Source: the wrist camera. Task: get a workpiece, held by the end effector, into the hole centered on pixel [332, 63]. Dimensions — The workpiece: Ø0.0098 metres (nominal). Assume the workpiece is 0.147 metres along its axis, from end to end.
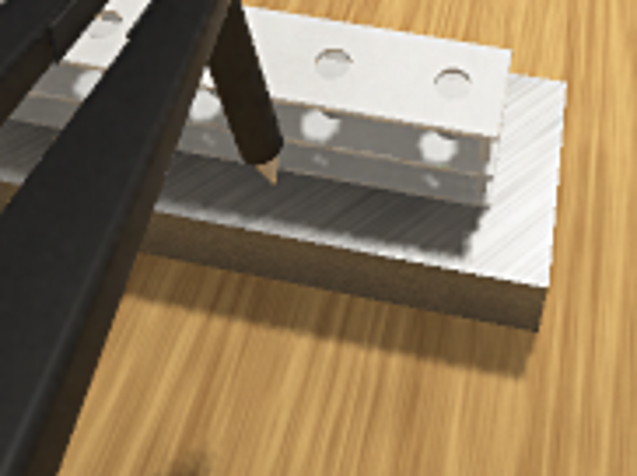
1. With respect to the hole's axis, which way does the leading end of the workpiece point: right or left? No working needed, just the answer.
right
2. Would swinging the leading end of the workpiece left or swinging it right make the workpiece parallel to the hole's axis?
left
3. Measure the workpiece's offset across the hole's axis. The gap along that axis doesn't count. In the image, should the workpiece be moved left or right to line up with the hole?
Right
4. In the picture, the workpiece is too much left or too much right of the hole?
Too much left
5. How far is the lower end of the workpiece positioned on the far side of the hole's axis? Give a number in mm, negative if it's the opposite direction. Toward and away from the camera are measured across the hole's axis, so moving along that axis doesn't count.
-36.9
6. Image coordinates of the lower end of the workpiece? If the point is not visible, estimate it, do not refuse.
(273, 182)
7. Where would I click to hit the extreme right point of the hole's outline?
(350, 59)
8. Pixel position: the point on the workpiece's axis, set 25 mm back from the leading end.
(253, 120)
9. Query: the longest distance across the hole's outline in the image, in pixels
37
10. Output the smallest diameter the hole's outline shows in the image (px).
30
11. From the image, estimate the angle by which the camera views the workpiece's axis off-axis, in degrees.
32
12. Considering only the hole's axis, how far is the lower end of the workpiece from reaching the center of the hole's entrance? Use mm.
10.2 mm
